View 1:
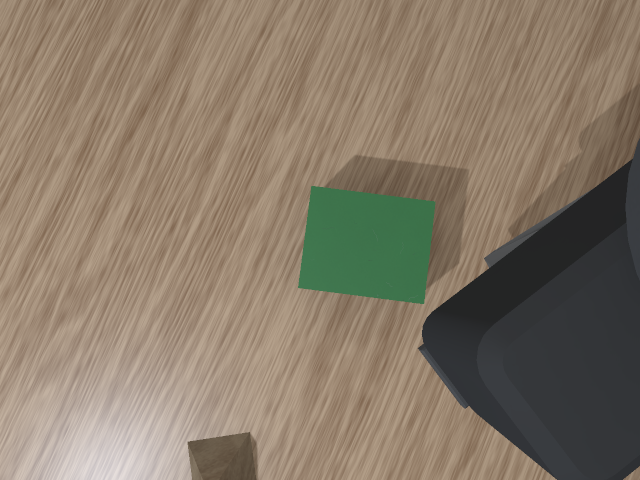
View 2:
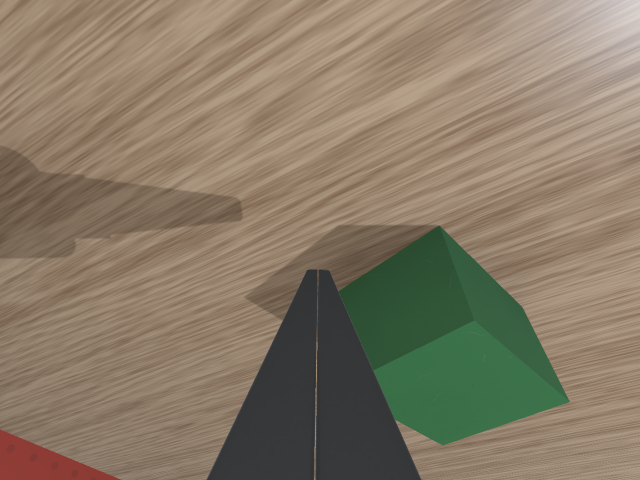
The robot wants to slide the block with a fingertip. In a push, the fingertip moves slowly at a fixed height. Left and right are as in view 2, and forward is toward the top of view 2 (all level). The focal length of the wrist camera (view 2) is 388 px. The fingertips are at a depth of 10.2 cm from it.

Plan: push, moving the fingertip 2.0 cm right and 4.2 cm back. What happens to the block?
It slides, and turns counterclockwise by about 20° (seen from above).
